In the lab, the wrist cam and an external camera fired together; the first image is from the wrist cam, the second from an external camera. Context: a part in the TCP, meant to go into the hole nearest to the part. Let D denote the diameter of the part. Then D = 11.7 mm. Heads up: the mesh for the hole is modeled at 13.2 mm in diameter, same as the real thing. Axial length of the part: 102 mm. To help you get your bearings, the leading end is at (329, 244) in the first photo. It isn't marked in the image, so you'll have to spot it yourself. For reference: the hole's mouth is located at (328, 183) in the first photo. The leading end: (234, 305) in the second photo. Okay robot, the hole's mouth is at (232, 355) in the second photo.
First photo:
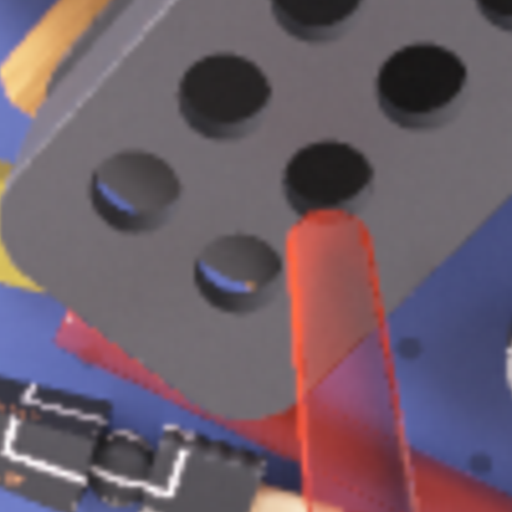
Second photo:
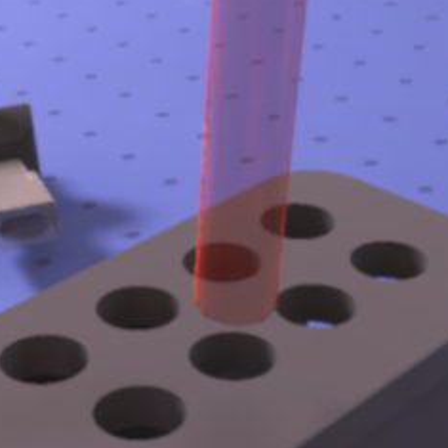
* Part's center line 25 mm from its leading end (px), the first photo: (339, 332)
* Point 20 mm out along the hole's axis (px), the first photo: (329, 244)
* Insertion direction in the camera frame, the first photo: [0.01, -0.42, 0.91]
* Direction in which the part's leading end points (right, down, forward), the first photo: [-0.04, -0.42, 0.91]
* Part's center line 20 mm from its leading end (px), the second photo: (245, 177)
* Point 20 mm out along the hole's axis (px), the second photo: (235, 236)
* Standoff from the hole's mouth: 11.2 mm
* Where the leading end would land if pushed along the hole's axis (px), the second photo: (233, 371)
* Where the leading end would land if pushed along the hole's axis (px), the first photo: (328, 210)

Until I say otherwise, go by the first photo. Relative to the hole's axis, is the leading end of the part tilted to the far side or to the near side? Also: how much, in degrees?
0.3° to the near side

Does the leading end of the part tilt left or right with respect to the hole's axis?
Left

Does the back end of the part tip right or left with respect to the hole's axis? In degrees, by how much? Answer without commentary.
2.9° right

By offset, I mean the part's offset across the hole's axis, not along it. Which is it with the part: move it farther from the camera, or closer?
Move it closer to the camera, 4.2 mm.

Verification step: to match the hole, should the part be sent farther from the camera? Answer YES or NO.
NO

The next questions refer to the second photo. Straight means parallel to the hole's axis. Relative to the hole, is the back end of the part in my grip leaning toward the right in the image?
Yes

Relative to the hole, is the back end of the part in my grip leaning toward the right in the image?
Yes
